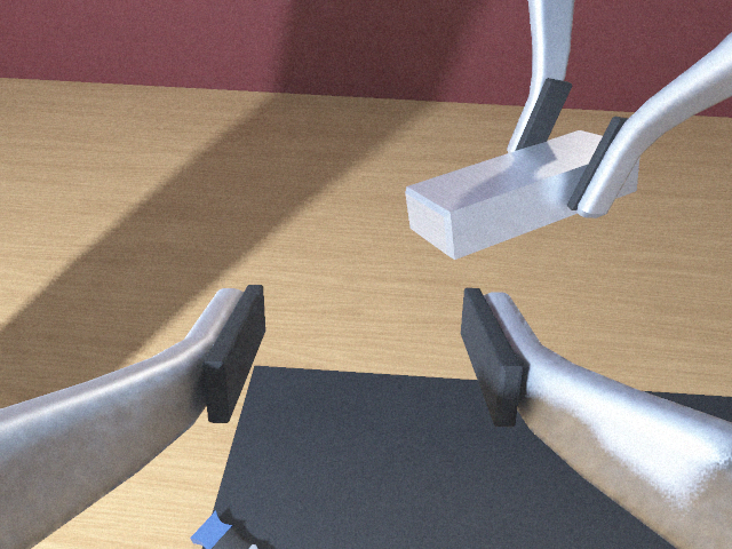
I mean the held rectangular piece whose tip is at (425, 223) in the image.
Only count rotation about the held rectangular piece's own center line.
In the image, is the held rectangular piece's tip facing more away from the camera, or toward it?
toward

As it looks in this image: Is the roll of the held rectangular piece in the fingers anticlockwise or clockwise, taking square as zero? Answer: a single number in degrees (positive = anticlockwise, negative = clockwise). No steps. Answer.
12
